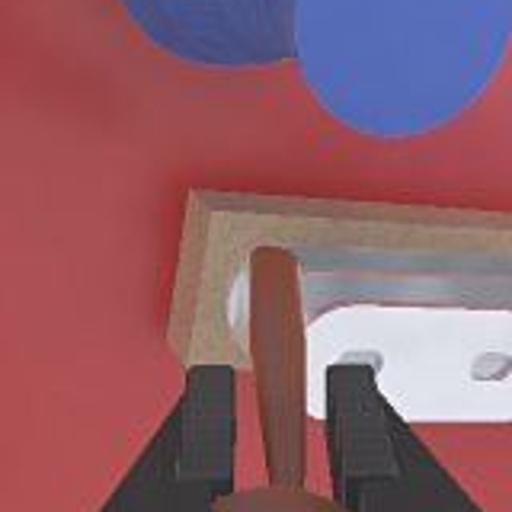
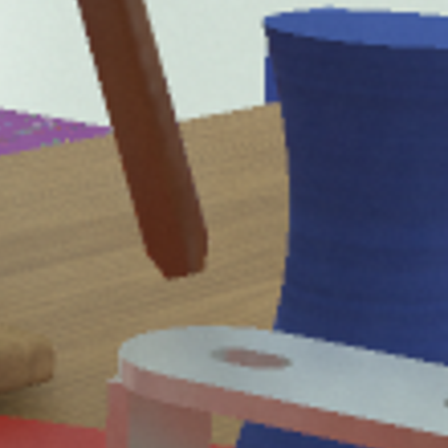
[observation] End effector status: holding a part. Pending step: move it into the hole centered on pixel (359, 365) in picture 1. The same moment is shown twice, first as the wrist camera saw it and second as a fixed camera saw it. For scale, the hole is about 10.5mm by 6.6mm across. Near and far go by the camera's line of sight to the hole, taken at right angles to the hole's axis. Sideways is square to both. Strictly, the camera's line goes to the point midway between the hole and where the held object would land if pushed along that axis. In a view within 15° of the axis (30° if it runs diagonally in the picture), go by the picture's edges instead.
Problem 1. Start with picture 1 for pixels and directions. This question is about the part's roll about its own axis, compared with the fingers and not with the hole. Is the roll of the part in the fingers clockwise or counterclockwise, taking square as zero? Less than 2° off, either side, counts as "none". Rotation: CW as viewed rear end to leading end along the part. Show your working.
Across its leading end, its midline runs from (258, 251) to (286, 256)
Square in the fingers, that would run from (258, 254) to (287, 253)
So it's rolled about 10° clockwise
=> Clockwise
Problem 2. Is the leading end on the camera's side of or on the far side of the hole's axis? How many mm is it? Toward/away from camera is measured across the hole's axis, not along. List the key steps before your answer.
Picture 1: leading end at (272, 254), hole at (359, 365)
Picture 2: leading end at (185, 275), hole at (250, 358)
Let g be the gap along the axis, d the offset away from picture 1's camera, and s the offset downward in picture 1
s ≈ -3.9 mm
In picture 1 it looks -25.7 mm out along the axis: 0.58 g + 0.81 d + 0.01 s = -25.7
In picture 2 it looks 10.2 mm out along the axis: 0.96 g - 0.24 d - 0.1 s = 10.2
Solving: g = 1.9 mm, d = -33.1 mm
=> 33.1 mm to the camera's side
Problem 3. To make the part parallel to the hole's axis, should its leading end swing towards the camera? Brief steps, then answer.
Leading end at (272, 254)
50 mm back along its center line: (279, 359)
If it were straight, that would be at (391, 364)
The difference has a component of 73.3 px towards the camera
At about 5.52 px/mm, that's 73.3 / 5.52 = 13.3 mm
Its rear end leans asin(13.3 / 50) = 15° that way, so its leading end points away from the camera
=> Yes
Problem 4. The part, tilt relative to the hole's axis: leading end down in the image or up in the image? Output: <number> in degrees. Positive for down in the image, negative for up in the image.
-13
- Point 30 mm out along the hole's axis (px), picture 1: (429, 432)
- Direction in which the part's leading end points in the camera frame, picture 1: [-0.01, -0.43, 0.90]
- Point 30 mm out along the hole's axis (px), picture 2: (261, 102)
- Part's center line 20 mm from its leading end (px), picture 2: (144, 123)
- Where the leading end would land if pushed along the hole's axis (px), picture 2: (185, 289)
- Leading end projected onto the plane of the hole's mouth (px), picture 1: (269, 250)
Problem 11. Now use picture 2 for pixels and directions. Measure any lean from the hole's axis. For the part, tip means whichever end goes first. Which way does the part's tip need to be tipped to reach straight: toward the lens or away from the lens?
Away from the lens, by 10°.
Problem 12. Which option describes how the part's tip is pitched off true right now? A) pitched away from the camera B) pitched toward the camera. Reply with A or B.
B
